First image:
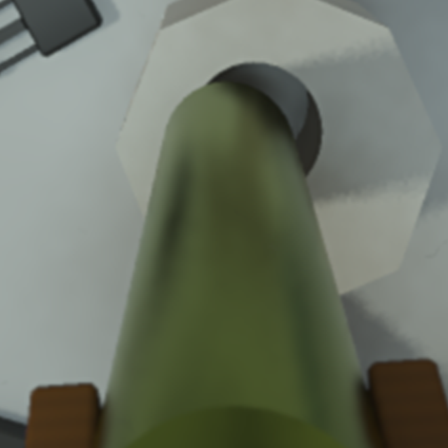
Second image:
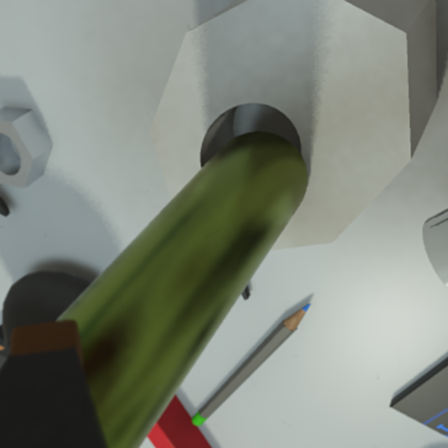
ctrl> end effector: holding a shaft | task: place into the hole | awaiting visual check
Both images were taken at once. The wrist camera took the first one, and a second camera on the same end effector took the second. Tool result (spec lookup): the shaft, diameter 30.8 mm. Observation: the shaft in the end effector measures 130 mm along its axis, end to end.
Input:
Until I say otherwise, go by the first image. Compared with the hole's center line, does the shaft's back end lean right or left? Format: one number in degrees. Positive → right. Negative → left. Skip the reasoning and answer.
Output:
-1.1
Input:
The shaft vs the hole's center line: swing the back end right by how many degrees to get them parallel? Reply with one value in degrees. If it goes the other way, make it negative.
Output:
+1.1
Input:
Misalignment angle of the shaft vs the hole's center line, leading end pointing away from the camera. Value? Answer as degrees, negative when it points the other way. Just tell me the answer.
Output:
+0.5
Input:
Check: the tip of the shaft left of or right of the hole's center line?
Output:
Left
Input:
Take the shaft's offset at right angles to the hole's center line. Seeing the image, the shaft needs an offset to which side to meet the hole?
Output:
The right
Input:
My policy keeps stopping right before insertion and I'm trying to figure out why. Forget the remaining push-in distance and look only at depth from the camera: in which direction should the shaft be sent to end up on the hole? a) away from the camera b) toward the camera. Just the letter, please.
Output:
b
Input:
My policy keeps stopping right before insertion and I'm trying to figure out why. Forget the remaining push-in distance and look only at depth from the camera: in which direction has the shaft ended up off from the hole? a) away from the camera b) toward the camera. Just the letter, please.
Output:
a
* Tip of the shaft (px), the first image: (228, 149)
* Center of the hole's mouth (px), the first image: (255, 130)
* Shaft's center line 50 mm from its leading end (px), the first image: (231, 234)
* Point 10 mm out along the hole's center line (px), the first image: (258, 142)
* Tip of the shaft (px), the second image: (254, 183)
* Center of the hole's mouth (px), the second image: (247, 158)
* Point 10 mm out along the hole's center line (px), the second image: (235, 172)
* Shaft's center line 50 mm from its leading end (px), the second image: (185, 270)
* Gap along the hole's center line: 1.6 mm
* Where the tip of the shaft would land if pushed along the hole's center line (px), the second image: (256, 181)
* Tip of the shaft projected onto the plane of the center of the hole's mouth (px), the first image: (228, 147)
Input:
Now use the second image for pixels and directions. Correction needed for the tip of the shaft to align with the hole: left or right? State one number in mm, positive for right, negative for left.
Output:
-4.9
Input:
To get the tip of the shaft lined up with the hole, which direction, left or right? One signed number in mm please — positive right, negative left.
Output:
-4.9
